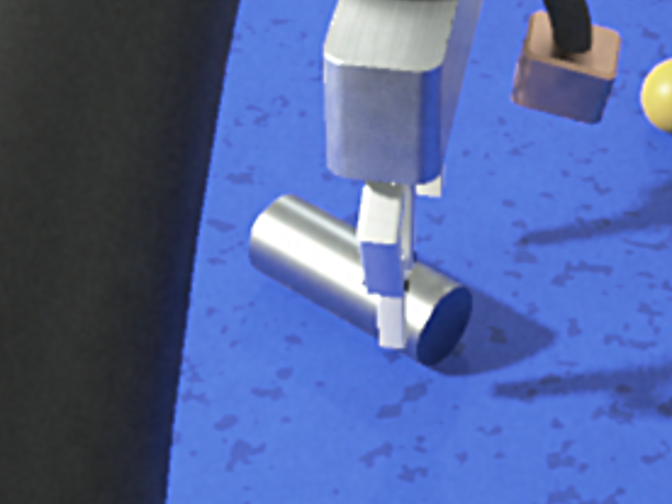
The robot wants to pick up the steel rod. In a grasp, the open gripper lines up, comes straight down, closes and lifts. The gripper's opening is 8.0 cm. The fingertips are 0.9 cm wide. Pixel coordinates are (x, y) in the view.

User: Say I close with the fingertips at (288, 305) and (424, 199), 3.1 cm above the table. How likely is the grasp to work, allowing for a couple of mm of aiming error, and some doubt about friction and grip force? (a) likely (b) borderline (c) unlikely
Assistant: c
